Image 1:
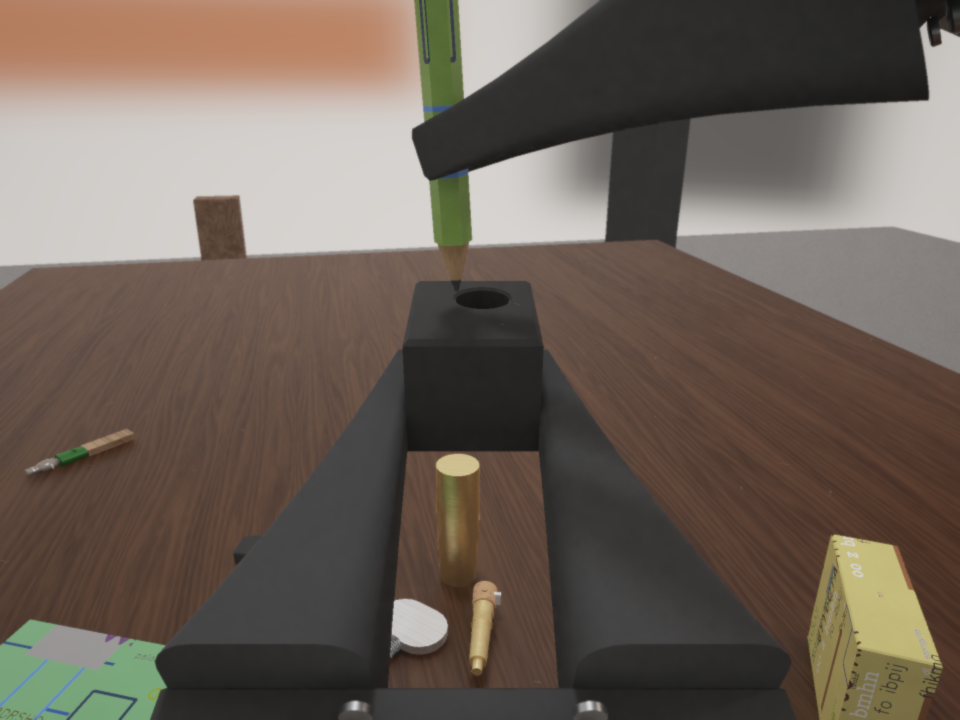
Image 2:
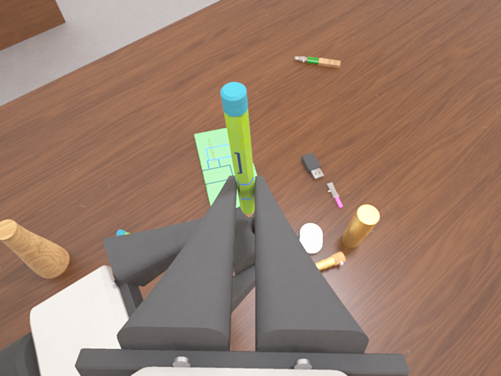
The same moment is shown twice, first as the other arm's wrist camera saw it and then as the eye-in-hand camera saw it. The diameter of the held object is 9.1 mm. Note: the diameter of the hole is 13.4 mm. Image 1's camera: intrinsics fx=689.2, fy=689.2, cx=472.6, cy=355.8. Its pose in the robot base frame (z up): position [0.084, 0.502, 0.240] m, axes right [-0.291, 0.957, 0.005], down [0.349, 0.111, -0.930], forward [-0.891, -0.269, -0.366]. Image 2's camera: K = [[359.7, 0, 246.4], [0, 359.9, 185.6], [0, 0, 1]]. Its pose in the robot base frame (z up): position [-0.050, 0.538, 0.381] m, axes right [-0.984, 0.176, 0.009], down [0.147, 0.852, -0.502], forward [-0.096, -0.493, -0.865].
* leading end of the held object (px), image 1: x=456, y=290

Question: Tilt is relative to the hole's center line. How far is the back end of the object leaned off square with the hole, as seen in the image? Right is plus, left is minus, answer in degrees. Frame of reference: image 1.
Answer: -3°

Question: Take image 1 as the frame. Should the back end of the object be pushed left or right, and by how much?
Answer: Right, 3°
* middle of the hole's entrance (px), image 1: x=482, y=297

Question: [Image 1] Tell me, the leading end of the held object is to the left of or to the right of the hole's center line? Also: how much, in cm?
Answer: left, 0.63 cm

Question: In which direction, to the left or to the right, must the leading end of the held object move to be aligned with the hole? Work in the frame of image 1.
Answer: right
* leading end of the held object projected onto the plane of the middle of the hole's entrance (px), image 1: x=456, y=304

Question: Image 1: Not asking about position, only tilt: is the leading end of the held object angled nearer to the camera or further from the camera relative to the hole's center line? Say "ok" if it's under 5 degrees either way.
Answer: ok
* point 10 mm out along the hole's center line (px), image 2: x=261, y=218
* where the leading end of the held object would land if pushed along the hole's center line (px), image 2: x=250, y=220
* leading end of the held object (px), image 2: x=249, y=217
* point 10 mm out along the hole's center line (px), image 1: x=482, y=259
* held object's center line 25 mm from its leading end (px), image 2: x=246, y=195
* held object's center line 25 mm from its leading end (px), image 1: x=449, y=186
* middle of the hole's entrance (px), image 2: x=262, y=225

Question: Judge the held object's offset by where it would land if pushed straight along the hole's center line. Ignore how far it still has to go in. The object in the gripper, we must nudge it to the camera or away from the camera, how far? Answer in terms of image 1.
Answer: Away from the camera, 4.5 mm.

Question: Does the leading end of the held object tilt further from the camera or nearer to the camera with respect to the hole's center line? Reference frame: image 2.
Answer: nearer

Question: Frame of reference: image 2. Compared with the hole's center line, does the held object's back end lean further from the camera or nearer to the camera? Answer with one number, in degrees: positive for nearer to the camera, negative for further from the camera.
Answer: -4
